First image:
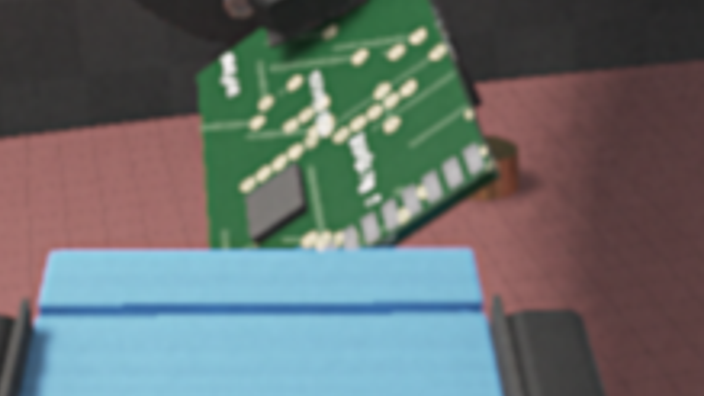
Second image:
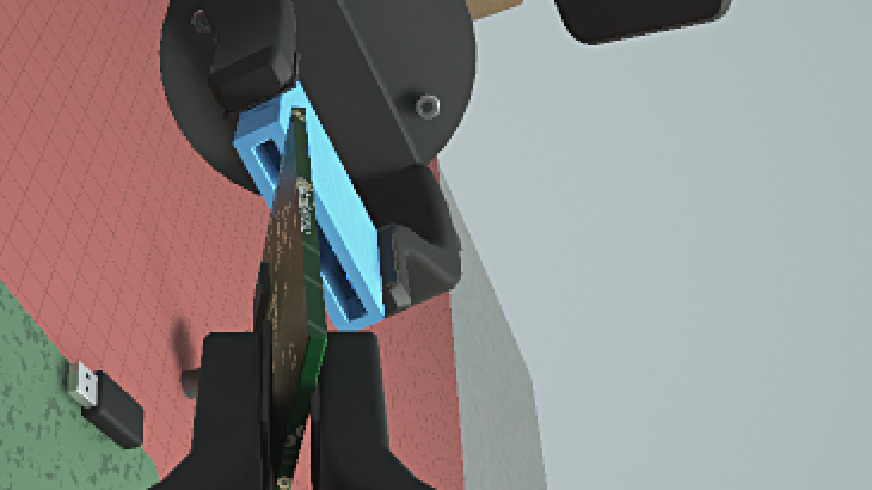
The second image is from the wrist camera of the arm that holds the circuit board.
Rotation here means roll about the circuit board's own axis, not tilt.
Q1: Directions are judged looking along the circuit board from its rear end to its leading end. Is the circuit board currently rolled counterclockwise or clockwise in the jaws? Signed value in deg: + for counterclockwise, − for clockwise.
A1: -11

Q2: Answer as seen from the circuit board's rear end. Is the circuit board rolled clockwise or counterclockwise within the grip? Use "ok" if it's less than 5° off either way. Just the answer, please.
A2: clockwise
